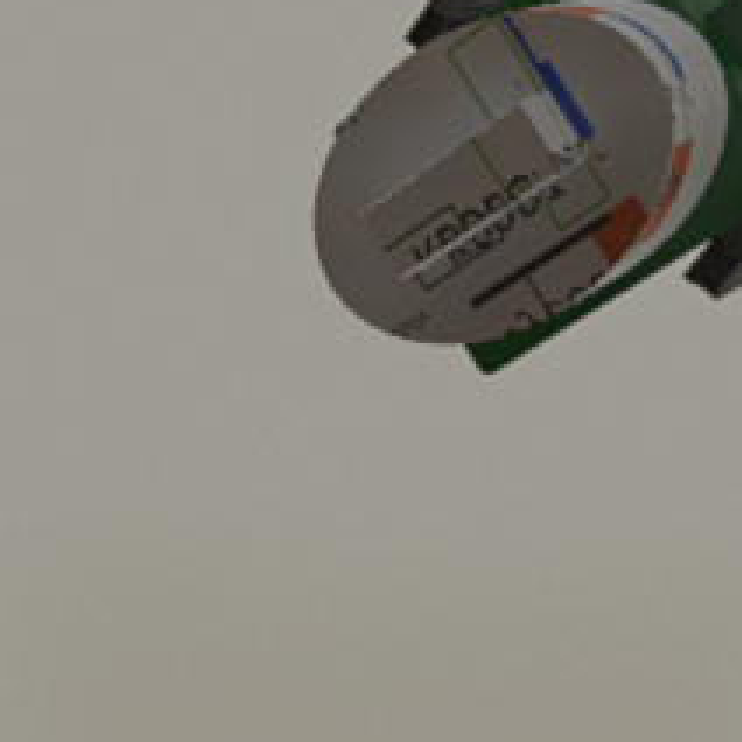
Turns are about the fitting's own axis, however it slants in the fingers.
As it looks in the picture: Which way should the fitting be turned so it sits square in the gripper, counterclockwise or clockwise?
counterclockwise

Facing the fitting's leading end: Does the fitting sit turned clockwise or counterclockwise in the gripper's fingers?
clockwise

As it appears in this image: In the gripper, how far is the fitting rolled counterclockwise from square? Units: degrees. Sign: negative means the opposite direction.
-18
